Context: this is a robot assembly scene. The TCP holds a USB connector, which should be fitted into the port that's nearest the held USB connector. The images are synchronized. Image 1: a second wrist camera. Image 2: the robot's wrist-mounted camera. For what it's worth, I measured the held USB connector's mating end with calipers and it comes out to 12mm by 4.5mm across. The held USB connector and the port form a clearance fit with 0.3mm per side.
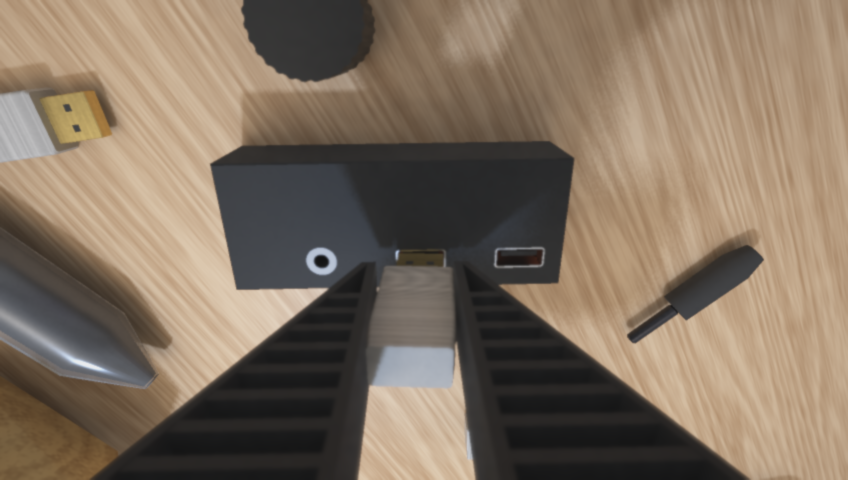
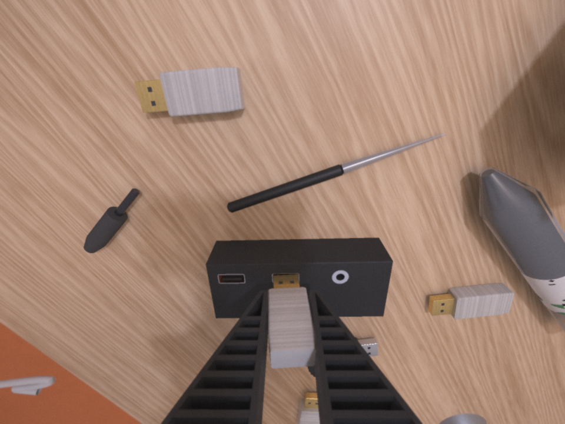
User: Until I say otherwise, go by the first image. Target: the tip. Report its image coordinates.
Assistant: (420, 260)
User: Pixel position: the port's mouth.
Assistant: (420, 259)
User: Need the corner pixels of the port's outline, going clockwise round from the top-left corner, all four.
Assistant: (397, 251), (444, 250), (444, 267), (397, 268)
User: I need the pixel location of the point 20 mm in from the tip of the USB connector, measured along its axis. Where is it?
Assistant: (416, 300)
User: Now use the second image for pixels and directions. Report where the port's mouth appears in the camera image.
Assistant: (285, 277)
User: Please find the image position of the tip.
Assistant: (285, 278)
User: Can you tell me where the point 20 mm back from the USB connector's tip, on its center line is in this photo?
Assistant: (288, 309)
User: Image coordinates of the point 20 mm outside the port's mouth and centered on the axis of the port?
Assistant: (285, 308)
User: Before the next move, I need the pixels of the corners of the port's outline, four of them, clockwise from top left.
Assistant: (272, 274), (298, 273), (298, 281), (273, 282)
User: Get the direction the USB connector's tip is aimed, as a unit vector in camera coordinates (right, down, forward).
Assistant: [-0.05, -0.42, 0.90]
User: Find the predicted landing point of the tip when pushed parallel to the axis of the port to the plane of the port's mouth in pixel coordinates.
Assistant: (285, 277)
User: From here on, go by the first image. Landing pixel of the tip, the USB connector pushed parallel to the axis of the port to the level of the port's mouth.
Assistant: (420, 259)
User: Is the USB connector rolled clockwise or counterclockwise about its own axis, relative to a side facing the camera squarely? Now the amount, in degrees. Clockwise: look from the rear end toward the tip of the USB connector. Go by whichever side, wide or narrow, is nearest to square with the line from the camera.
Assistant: 5° counterclockwise
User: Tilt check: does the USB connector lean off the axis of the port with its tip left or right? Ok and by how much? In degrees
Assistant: 4° right
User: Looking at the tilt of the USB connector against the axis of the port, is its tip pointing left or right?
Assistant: right
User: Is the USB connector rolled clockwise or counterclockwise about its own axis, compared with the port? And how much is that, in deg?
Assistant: 1° clockwise
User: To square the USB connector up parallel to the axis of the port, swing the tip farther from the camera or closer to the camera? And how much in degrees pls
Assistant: 0°
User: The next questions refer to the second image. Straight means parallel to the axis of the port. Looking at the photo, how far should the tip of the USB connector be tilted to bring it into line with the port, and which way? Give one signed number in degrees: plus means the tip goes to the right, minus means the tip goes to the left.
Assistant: 4°
